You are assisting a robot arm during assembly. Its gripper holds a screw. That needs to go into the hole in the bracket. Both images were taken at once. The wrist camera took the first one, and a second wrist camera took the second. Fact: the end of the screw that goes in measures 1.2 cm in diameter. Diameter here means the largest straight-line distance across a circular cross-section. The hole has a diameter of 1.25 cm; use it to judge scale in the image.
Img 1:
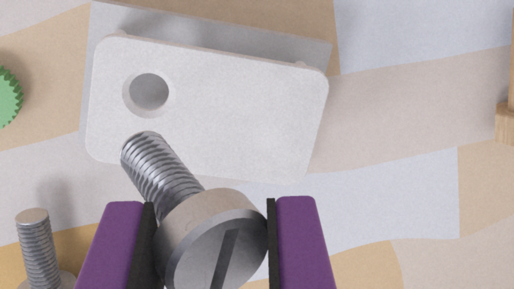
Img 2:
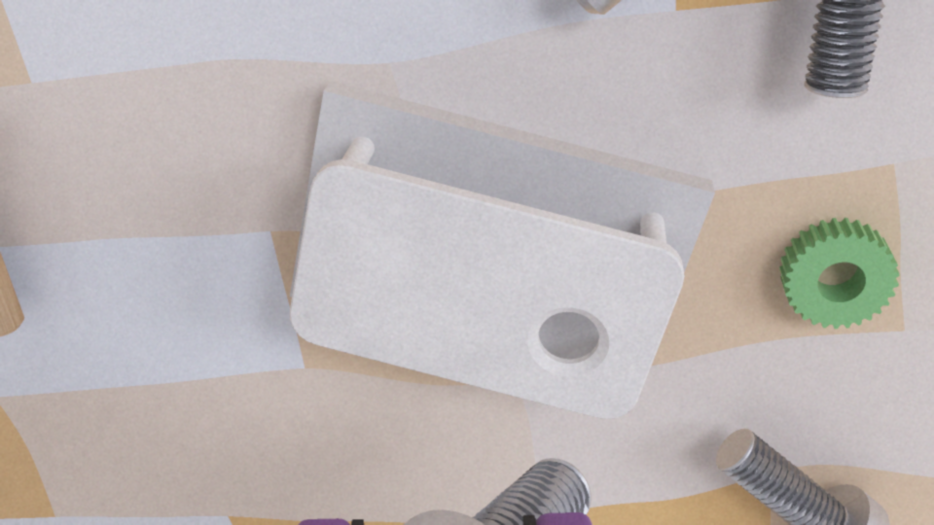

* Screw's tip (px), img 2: (559, 490)
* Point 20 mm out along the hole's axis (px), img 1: (146, 116)
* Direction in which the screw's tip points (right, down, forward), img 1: [-0.52, -0.51, 0.69]
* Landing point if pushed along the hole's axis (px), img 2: (568, 343)
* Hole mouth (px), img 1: (148, 93)
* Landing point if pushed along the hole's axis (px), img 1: (148, 93)
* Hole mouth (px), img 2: (568, 342)
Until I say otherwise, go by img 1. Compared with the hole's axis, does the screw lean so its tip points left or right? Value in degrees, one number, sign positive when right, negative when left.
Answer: -25
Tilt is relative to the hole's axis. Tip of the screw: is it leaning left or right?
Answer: Left.
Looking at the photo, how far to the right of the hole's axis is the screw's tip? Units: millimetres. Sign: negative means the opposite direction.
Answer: -0.1
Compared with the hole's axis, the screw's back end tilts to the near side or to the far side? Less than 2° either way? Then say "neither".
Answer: Far side
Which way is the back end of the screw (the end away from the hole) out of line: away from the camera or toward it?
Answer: Away from the camera
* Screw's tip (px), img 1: (141, 151)
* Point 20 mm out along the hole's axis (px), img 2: (564, 400)
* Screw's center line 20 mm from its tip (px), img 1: (177, 199)
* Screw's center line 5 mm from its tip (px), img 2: (546, 503)
